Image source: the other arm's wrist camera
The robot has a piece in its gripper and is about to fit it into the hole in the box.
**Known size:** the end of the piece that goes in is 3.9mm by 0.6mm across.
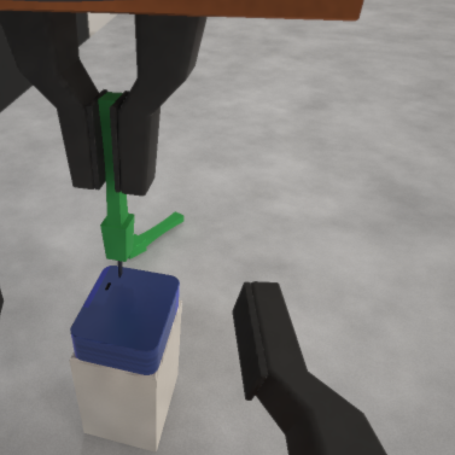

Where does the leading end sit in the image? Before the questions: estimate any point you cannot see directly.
[120, 275]
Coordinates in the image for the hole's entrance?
[108, 286]
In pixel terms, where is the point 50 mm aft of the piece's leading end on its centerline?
[114, 154]
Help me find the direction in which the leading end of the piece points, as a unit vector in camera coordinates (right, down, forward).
[0.02, 0.79, 0.61]
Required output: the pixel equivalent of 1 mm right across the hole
2.5
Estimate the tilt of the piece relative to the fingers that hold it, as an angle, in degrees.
3 degrees
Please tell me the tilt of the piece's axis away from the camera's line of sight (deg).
52 degrees
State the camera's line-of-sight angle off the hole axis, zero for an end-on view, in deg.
48 degrees
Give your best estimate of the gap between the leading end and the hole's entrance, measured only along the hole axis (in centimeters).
0.43 cm
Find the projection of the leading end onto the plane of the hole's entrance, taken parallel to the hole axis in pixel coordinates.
[121, 283]
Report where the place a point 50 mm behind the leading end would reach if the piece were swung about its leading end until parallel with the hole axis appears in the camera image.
[112, 158]
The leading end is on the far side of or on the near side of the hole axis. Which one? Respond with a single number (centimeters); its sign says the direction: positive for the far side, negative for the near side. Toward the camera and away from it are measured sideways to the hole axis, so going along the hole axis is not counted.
0.10
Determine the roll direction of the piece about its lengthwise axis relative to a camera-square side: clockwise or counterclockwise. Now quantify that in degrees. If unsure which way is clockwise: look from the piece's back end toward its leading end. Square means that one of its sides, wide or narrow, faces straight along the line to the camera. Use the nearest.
Can't tell exactly from this view: probably between 55 degrees clockwise and 12 degrees clockwise. I'd look again from closer, or from another side.
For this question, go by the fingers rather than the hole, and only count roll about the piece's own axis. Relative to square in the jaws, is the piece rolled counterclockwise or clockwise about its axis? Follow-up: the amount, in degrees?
Can't tell exactly from this view: probably between 38 degrees clockwise and 5 degrees counterclockwise. A closer look or another angle would help.
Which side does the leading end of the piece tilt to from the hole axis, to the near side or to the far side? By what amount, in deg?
Near side, 3 degrees
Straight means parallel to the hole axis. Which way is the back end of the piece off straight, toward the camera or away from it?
Away from the camera, by 3°.
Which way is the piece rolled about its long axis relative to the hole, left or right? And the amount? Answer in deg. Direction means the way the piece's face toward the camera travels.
Unclear from this view: probably between 18 degrees left and 26 degrees right. A closer look or another angle would help.
